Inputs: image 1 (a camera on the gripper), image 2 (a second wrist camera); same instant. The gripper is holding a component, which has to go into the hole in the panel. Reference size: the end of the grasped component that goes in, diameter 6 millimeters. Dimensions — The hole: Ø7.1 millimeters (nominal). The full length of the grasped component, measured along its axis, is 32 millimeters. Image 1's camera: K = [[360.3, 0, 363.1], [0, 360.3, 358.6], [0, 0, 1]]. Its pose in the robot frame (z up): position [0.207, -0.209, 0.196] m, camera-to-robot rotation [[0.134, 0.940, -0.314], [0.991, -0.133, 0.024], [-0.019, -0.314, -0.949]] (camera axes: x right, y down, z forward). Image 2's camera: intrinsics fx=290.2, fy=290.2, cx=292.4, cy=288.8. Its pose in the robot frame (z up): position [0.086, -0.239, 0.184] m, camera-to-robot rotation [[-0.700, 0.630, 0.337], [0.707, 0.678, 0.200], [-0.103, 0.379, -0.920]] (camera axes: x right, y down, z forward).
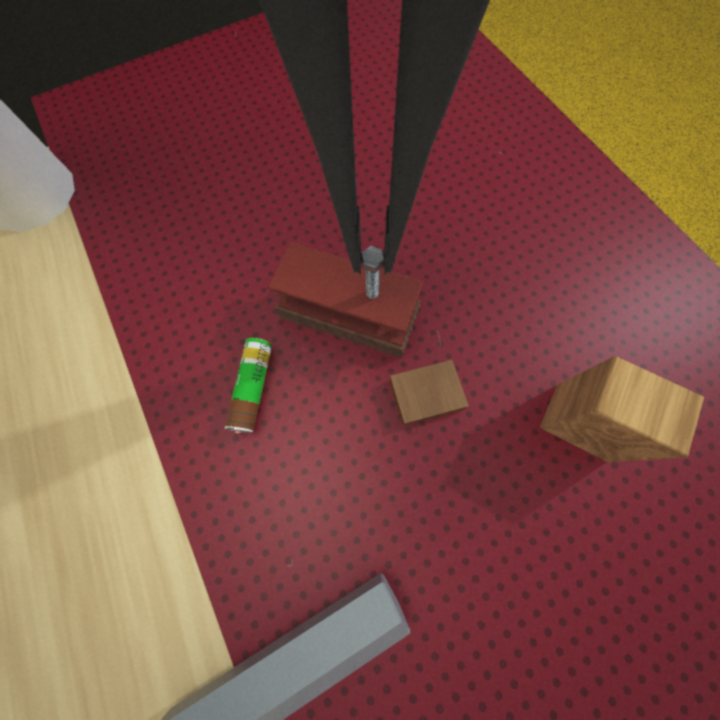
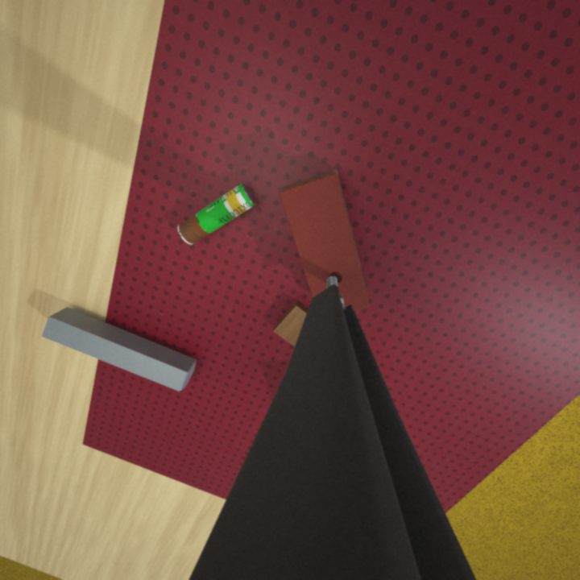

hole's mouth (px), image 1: (372, 291)
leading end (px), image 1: (372, 293)
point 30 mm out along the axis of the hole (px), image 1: (372, 256)
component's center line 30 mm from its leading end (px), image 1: (372, 258)
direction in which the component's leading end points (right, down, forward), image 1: [0.02, 0.31, 0.95]
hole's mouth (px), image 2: (335, 277)
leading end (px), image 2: (332, 281)
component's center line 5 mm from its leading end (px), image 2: (332, 284)
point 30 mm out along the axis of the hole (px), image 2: (337, 300)
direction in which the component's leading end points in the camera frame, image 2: [0.10, -0.38, 0.92]
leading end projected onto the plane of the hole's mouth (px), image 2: (331, 280)
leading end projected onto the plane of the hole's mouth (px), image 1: (372, 295)

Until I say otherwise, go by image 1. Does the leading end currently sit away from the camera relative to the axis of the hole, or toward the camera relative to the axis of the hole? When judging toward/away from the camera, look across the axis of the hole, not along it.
toward

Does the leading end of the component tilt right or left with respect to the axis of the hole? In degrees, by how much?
0.0°

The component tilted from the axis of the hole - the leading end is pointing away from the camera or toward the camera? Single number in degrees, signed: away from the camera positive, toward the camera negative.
0.0
